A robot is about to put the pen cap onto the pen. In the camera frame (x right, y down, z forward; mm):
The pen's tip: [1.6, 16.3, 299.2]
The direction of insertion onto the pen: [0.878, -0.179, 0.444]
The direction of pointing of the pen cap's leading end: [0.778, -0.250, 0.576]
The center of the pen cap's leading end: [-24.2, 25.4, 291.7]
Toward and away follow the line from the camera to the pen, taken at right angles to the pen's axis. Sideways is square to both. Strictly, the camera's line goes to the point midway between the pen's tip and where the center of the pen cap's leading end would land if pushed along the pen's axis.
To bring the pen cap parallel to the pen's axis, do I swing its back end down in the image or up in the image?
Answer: Up

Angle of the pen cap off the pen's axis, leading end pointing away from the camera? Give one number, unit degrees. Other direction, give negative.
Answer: 9

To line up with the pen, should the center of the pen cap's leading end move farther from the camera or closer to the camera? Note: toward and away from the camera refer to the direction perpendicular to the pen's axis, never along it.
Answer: Closer

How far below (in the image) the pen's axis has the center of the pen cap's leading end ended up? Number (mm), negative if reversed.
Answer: 3.4
